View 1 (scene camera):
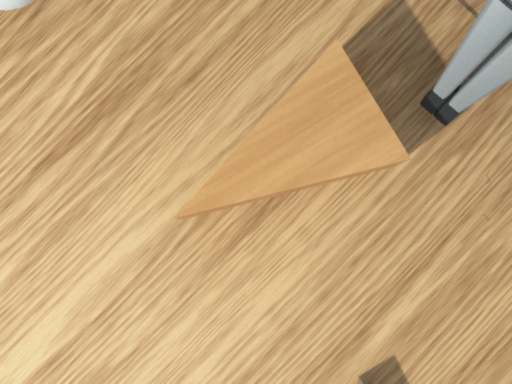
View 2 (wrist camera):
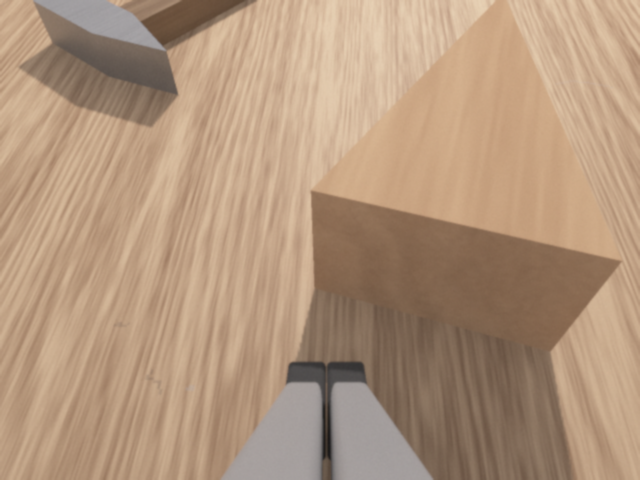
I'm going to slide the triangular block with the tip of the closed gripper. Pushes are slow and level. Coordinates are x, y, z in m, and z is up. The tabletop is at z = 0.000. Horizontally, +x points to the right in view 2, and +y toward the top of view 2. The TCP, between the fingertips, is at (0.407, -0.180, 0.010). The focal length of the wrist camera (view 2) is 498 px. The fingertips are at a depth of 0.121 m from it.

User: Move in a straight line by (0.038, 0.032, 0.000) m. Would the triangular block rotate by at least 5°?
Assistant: Yes

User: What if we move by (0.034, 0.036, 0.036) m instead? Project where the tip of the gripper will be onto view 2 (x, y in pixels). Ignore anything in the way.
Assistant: (472, 176)
